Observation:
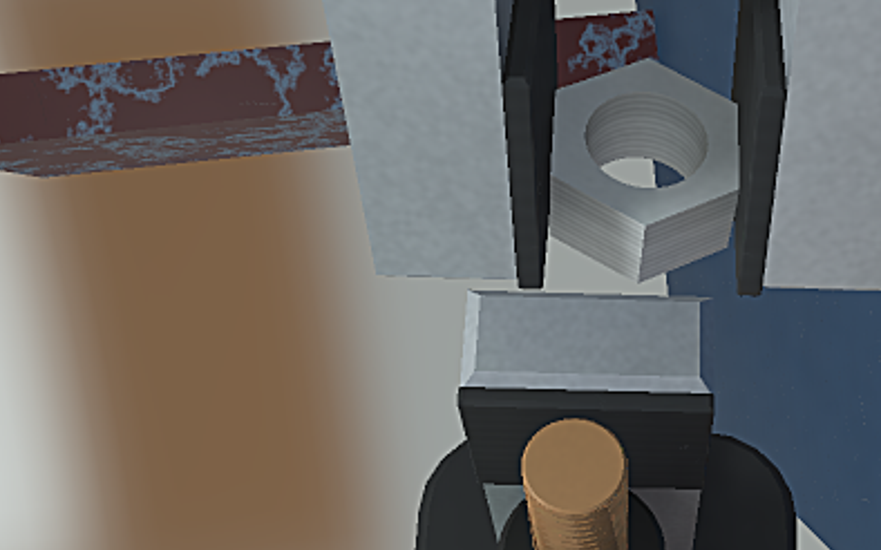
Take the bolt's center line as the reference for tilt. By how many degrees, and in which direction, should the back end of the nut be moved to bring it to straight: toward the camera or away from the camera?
4°, toward the camera

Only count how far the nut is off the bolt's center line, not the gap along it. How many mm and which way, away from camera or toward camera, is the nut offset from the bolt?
18 mm away from the camera.

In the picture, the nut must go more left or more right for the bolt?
More left

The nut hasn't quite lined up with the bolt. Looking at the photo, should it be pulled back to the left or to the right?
It should be pulled back to the left.

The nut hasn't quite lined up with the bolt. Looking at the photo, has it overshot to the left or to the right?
It has overshot to the right.

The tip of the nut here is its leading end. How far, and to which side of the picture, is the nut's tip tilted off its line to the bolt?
4° to the left

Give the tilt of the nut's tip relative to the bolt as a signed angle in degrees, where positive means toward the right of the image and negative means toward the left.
-4°
